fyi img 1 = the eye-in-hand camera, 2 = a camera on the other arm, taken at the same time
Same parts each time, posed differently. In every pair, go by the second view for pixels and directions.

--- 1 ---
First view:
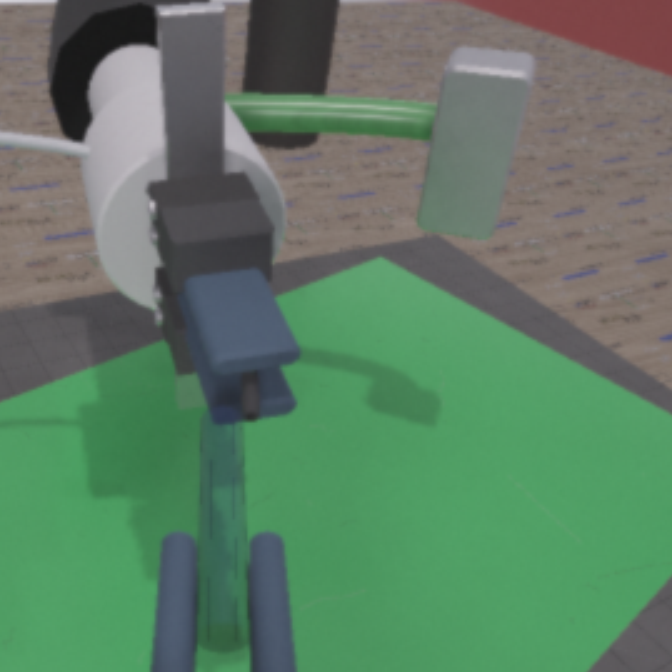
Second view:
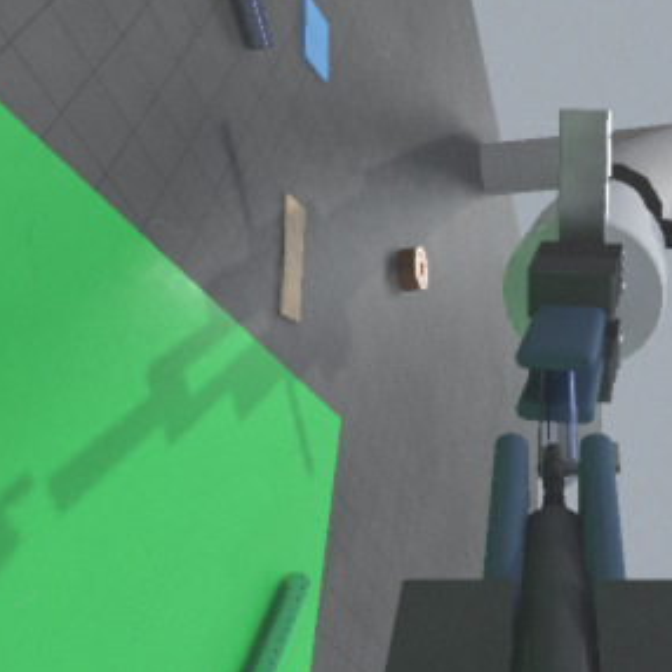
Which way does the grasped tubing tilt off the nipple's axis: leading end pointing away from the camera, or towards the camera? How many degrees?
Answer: 0°
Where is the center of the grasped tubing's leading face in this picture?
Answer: x=558, y=470

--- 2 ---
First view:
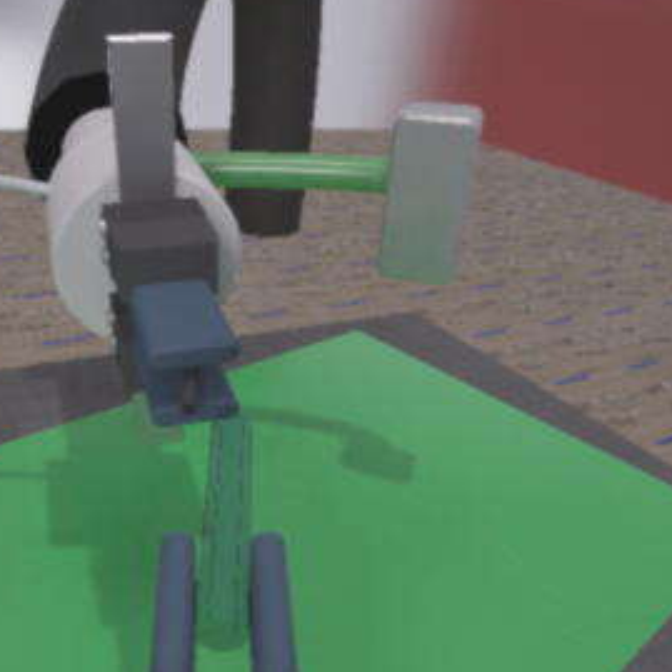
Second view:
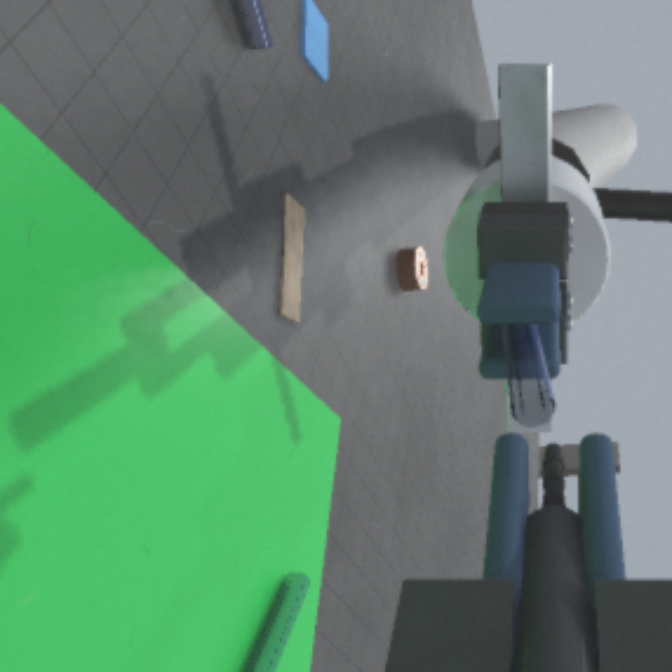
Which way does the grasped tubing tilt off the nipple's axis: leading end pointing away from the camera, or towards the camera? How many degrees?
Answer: 3° towards
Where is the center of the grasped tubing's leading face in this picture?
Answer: x=533, y=407

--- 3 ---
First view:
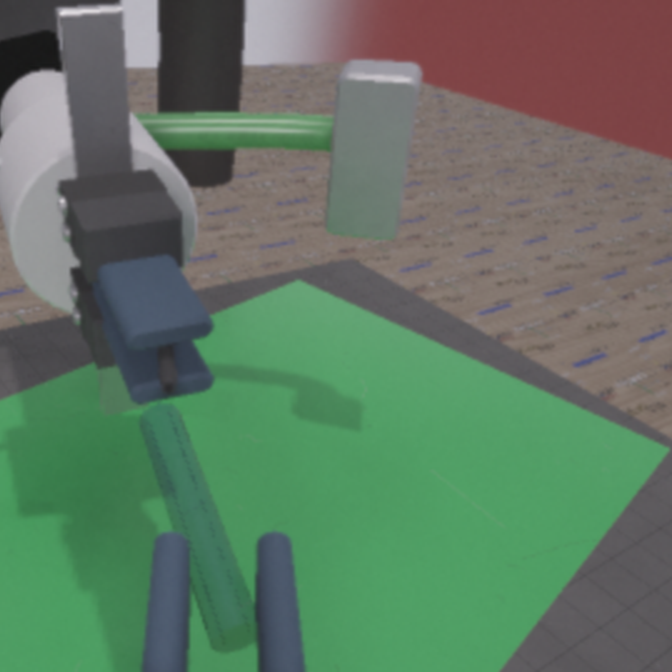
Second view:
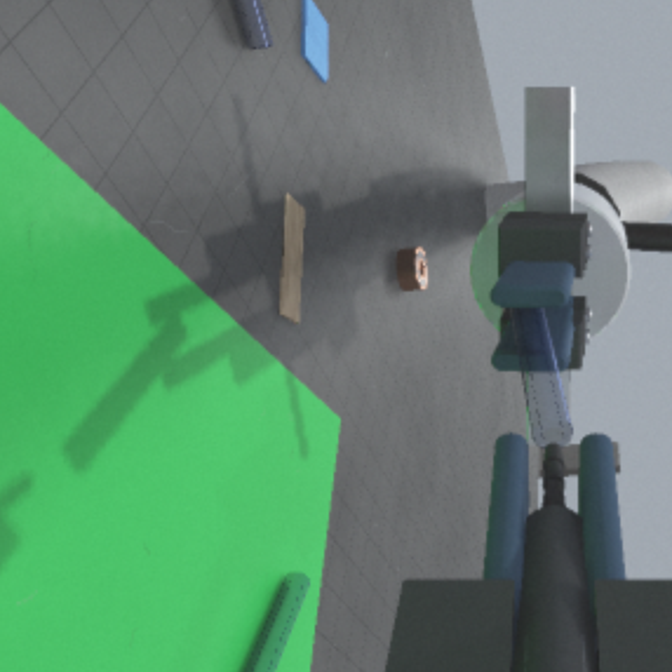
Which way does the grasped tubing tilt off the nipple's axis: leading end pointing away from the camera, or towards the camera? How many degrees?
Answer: 12° away
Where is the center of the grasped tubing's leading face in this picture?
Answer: x=553, y=435

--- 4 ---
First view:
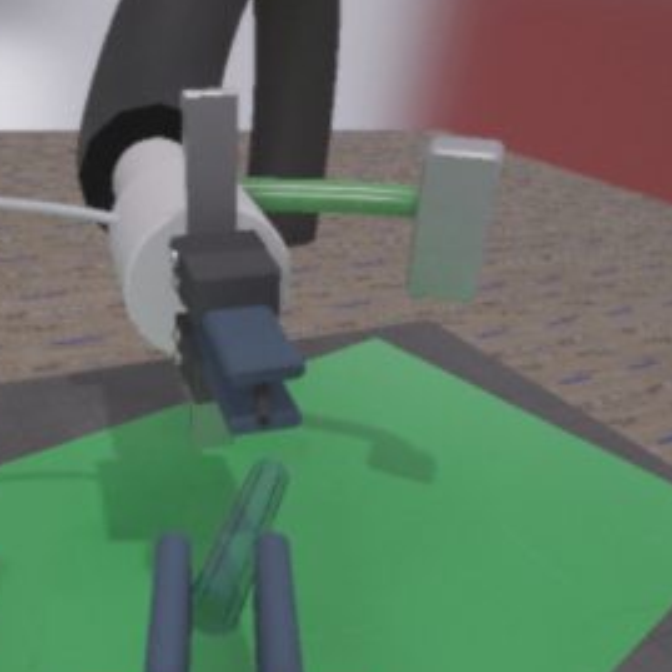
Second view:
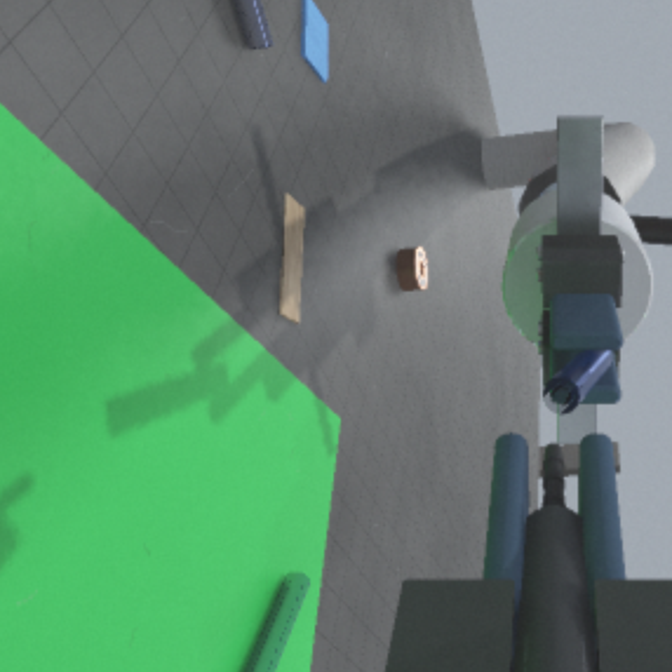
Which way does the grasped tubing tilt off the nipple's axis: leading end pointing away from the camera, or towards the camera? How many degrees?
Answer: 14° towards
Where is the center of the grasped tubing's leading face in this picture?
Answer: x=560, y=395

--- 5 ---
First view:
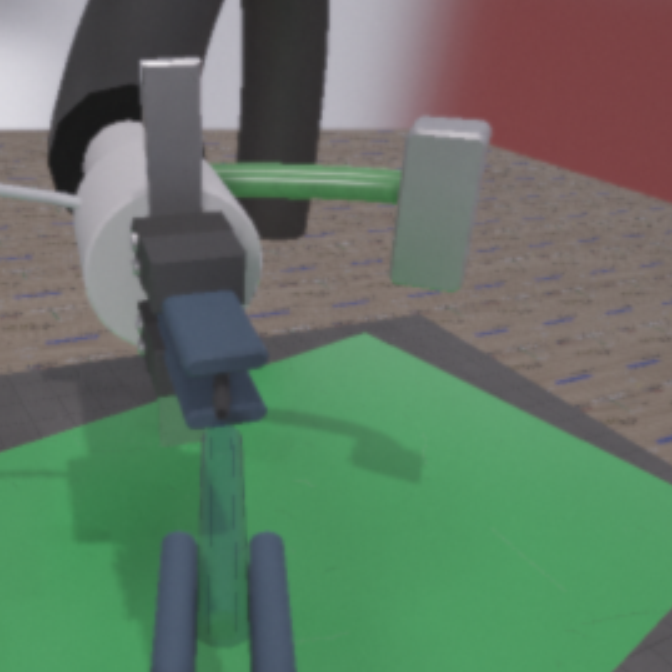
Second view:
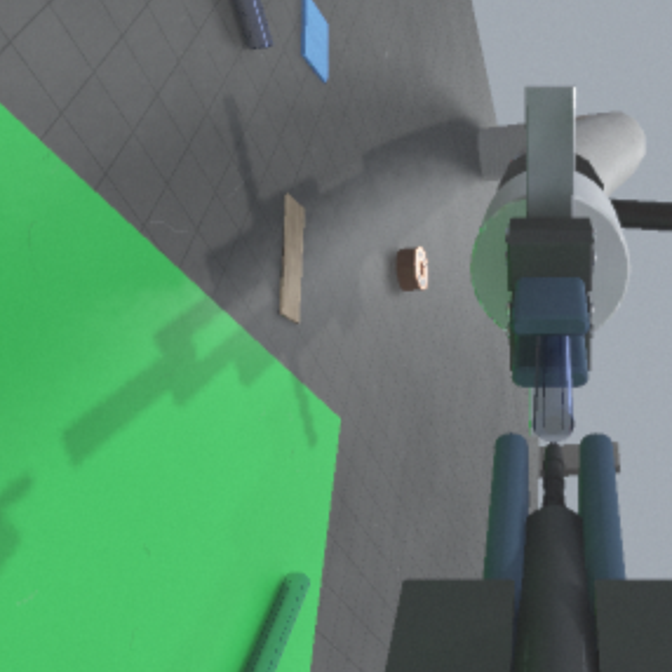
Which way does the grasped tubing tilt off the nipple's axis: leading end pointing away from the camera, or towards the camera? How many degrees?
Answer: 0°
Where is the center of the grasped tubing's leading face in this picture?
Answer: x=553, y=425

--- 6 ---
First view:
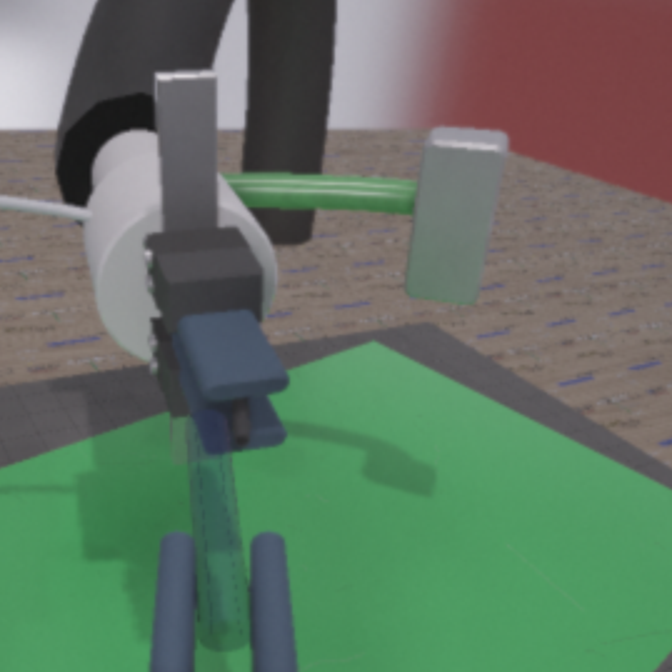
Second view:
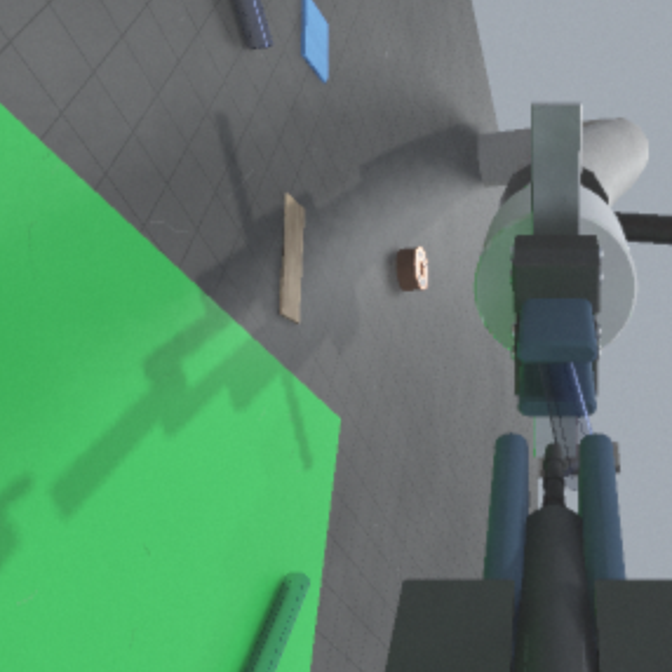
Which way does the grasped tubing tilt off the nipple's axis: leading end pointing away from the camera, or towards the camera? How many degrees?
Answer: 5° away
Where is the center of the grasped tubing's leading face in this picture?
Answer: x=583, y=475
